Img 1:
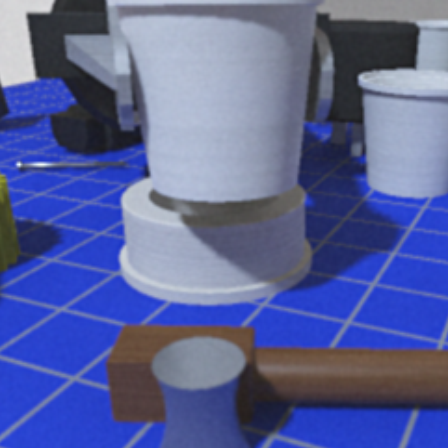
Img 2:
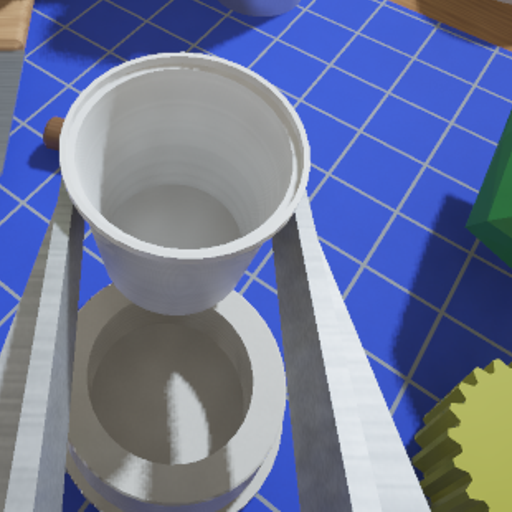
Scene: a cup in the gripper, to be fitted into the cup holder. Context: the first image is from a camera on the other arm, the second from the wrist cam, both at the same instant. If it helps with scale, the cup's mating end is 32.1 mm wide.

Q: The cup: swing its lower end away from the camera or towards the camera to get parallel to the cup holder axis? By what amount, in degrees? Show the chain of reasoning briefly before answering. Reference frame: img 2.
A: Lower end at (173,244)
30 mm back along its center line: (181,170)
If it were straight, that would be at (181,162)
The difference has a component of 8.0 px towards the camera
At about 4.32 px/mm, that's 8.0 / 4.32 = 1.9 mm
Its top leans asin(1.9 / 30) = 4° that way, so its lower end points away from the camera
Final answer: Towards, 4 deg
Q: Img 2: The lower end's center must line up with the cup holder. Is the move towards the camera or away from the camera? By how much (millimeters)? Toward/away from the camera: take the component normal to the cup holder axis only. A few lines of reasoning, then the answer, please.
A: Img 2: lower end at (173,244), cup holder at (169,372)
Img 1: lower end at (225,181), cup holder at (214,192)
Let g be the gap along the axis, d the offset away from img 2's camera, and s the offset to the right in img 2
s ≈ -1.7 mm
In img 2 it looks 26.2 mm out along the axis: 0.34 g + 0.94 d + 0.02 s = 26.2
In img 1 it looks 2.4 mm out along the axis: 0.95 g - 0.32 d - 0.01 s = 2.4
Solving: g = 10.6 mm, d = 24.1 mm
Final answer: Towards, 24.1 mm
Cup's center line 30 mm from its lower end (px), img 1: (219,40)
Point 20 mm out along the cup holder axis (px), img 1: (211,116)
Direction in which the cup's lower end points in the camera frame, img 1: [0.01, 0.93, 0.37]
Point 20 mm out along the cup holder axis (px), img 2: (174,333)
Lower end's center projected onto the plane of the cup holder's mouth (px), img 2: (171,267)
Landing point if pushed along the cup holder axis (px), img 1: (227,225)
